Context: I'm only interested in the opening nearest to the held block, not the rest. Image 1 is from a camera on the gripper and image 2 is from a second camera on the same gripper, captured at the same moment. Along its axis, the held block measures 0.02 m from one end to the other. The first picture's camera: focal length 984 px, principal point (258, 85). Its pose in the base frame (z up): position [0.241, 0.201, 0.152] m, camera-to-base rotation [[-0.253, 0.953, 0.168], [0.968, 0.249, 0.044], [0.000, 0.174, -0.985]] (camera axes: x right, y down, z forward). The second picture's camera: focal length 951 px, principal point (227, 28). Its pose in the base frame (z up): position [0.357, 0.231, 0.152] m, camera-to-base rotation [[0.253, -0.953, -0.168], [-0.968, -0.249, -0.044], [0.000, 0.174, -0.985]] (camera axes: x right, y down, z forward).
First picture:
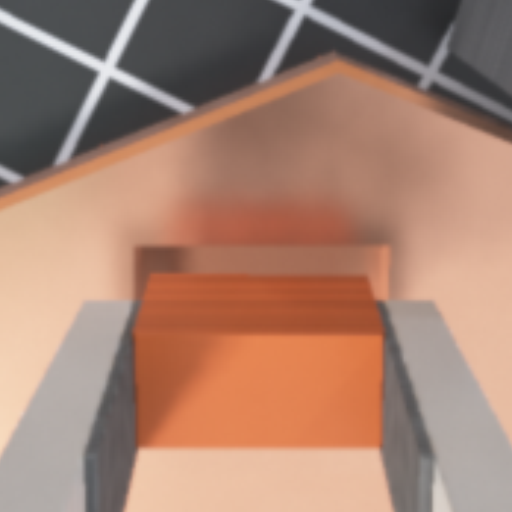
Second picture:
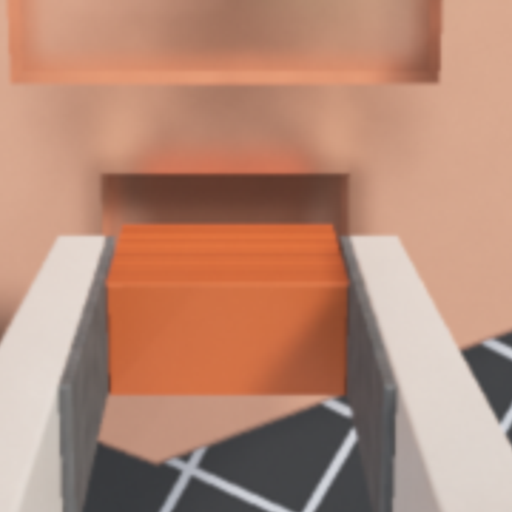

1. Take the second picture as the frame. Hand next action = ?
It's lined up and straight, so slide it straight in.

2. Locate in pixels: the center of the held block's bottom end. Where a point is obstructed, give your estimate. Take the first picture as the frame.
(259, 325)

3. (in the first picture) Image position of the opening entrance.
(261, 318)

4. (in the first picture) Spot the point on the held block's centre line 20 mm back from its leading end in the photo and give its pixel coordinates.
(258, 391)

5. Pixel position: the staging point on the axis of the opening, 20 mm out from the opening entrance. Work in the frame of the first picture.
(261, 380)

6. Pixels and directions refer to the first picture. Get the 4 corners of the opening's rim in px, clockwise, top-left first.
(133, 246), (389, 246), (386, 389), (136, 389)

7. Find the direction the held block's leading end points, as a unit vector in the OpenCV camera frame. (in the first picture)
[0.00, -0.17, 0.99]

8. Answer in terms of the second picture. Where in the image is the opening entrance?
(225, 243)

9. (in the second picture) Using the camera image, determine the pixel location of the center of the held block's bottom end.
(227, 273)

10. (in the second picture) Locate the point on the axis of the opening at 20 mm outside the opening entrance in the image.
(224, 301)

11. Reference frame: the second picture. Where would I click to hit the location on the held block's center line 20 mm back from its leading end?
(227, 340)

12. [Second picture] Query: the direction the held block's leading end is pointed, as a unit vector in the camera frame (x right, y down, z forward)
[0.00, -0.17, 0.98]

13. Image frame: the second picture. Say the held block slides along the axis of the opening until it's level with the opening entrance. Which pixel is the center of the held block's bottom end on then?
(227, 255)

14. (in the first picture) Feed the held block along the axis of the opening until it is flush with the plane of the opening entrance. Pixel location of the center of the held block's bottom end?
(259, 306)

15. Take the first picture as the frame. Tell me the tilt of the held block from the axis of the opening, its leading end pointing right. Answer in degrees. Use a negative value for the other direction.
+0.1

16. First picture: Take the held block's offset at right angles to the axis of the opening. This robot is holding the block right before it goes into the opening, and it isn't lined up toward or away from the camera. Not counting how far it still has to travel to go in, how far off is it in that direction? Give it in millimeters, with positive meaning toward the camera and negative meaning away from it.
+2 mm

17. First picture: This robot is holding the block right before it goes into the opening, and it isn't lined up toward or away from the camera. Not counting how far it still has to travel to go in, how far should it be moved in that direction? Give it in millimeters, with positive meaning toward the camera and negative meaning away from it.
-2 mm
